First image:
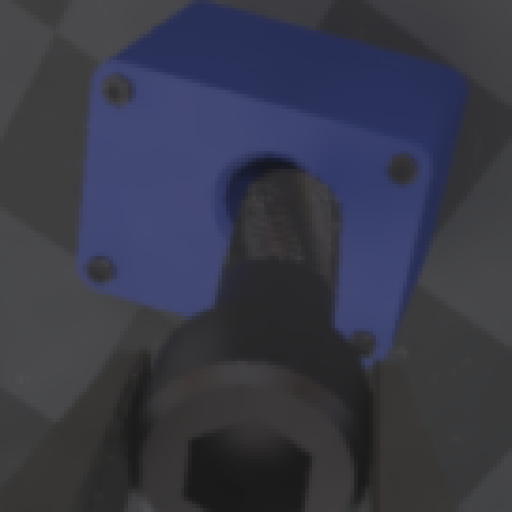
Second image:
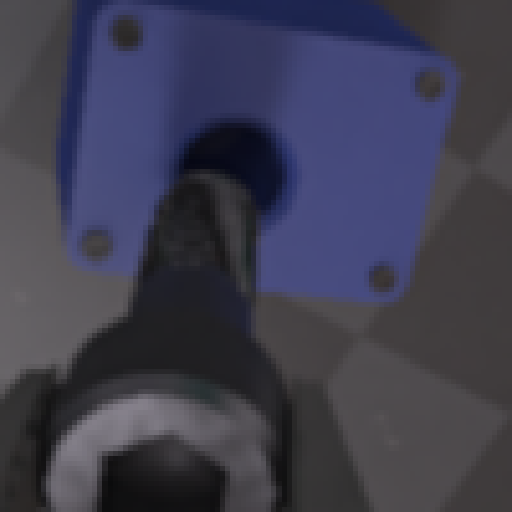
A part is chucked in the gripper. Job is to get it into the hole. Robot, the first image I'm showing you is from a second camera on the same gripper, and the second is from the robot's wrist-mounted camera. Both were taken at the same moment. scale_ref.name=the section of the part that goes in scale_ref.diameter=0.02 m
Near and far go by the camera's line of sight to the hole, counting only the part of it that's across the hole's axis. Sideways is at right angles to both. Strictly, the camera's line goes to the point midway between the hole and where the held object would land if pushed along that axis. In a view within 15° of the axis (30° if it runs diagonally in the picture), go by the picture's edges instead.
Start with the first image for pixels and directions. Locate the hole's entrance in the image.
[272, 210]
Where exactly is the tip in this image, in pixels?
[290, 216]
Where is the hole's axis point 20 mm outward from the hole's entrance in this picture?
[242, 251]
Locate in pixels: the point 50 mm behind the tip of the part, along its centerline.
[270, 338]
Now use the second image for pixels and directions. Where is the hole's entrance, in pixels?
[233, 179]
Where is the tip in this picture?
[206, 223]
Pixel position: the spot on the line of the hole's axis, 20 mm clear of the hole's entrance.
[252, 216]
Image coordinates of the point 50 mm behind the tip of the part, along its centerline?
[185, 350]
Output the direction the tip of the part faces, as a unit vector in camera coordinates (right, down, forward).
[-0.04, -0.48, 0.88]
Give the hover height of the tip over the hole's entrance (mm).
11.3 mm
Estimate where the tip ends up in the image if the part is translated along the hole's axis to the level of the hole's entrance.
[198, 202]
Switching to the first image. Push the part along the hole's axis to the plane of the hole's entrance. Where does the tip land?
[305, 194]
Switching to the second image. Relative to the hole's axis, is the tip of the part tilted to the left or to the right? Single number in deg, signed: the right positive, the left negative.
11
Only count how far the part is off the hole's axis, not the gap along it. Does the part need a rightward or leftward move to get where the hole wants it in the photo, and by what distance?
Rightward, 7.9 mm
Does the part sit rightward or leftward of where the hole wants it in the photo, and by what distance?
Leftward, 7.9 mm
